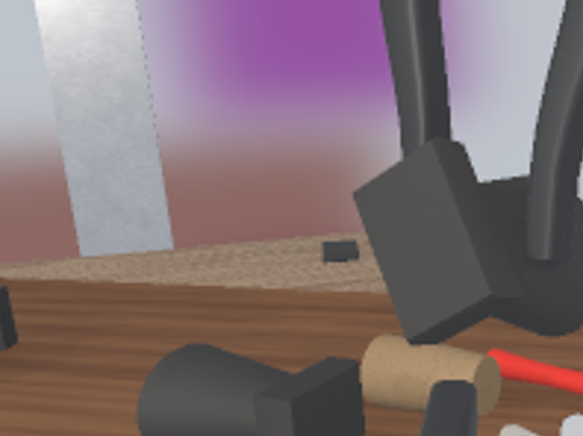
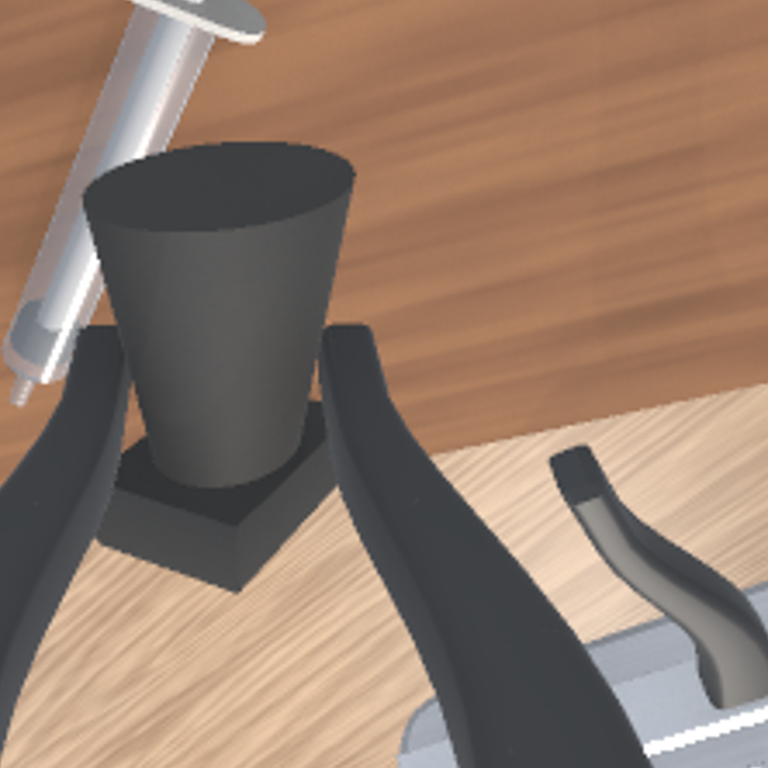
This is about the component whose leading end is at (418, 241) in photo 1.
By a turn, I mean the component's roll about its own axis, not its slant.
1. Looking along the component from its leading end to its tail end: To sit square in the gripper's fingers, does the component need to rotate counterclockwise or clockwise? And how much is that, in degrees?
31 deg clockwise

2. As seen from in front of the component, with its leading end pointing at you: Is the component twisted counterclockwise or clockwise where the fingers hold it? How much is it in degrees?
31 deg counterclockwise

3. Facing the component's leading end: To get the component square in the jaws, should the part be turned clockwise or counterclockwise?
clockwise

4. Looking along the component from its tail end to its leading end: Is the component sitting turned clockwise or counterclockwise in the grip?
clockwise
